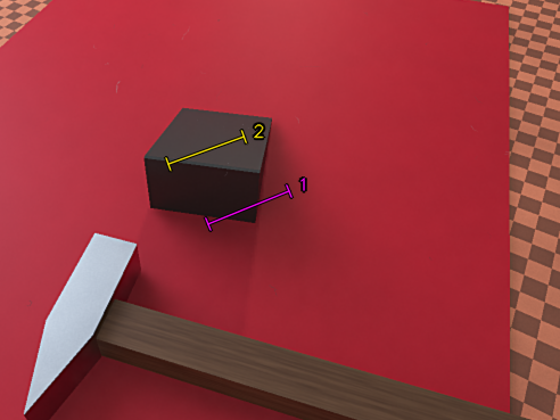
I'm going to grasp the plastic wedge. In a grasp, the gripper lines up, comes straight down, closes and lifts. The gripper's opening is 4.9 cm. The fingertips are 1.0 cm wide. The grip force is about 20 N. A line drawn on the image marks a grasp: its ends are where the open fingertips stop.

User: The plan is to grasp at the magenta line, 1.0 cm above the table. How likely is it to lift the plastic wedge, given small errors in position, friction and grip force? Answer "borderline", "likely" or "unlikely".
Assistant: unlikely
